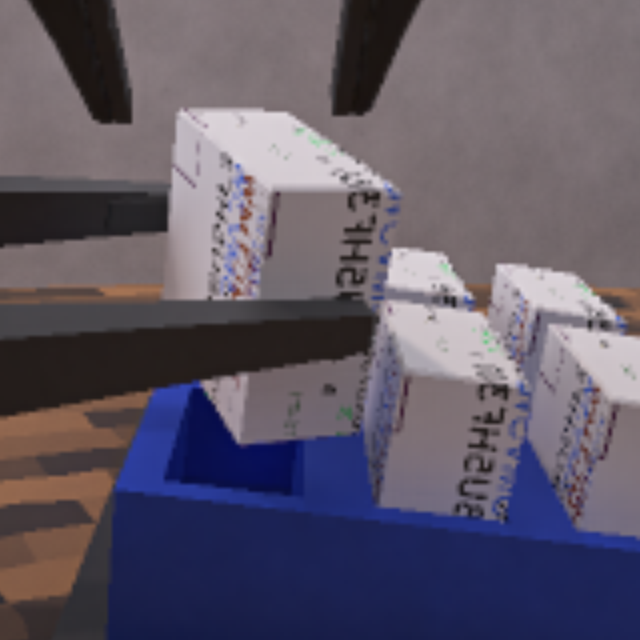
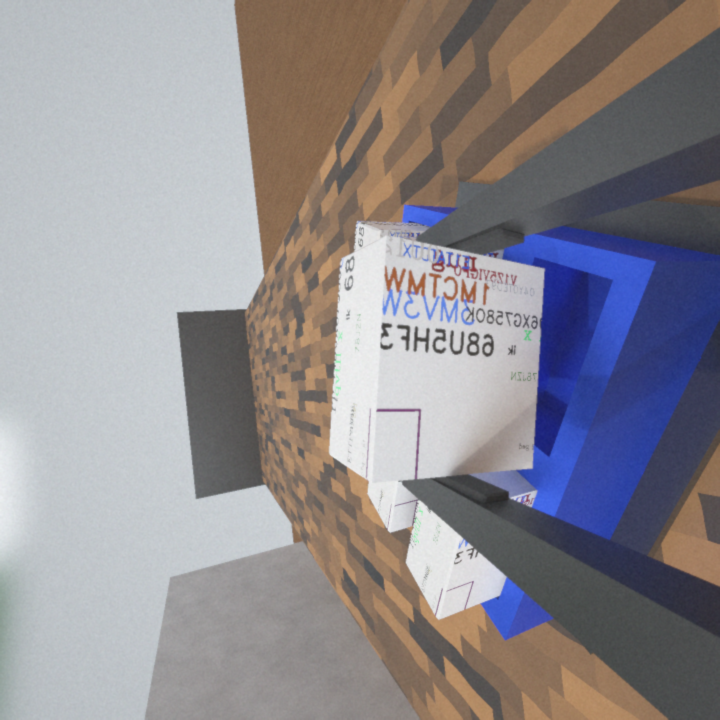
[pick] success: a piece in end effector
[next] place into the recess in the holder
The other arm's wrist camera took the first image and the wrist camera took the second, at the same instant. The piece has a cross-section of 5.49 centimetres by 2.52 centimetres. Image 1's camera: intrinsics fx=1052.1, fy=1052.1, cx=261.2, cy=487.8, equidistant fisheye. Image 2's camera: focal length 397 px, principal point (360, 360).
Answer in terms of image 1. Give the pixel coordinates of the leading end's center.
(251, 375)
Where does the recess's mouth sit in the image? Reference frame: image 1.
(241, 435)
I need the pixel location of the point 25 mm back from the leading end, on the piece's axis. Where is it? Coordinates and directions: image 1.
(264, 267)
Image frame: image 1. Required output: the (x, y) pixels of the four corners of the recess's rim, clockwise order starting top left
(191, 386), (303, 399), (303, 497), (162, 480)
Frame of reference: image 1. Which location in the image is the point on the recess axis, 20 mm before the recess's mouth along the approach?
(251, 347)
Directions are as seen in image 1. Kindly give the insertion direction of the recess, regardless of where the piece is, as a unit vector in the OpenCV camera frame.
[-0.11, 0.91, 0.41]
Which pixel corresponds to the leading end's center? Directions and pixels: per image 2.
(505, 366)
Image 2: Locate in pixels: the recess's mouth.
(541, 358)
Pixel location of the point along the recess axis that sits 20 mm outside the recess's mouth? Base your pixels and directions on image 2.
(490, 364)
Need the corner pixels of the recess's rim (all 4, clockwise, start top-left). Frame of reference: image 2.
(534, 256), (613, 279), (549, 457), (493, 411)
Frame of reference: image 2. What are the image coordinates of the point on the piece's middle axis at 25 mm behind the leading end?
(438, 362)
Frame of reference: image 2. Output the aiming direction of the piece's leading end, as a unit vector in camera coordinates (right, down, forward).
[0.90, 0.05, 0.43]
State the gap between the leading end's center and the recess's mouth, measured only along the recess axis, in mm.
13.2
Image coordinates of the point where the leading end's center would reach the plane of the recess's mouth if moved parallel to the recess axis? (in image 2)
(538, 362)
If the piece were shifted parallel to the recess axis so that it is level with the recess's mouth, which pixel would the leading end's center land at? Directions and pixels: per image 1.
(244, 432)
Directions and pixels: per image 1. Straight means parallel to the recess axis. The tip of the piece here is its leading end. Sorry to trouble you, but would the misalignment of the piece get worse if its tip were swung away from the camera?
Yes
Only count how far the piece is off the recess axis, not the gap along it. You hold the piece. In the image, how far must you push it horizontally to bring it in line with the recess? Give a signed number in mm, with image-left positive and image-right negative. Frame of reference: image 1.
+0.8 mm
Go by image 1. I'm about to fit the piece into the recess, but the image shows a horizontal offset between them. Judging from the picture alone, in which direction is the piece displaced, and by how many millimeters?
Right, 0.8 mm.
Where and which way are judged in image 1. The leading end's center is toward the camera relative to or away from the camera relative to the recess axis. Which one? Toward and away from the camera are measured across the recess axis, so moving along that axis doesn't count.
away
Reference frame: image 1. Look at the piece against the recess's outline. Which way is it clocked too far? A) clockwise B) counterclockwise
B
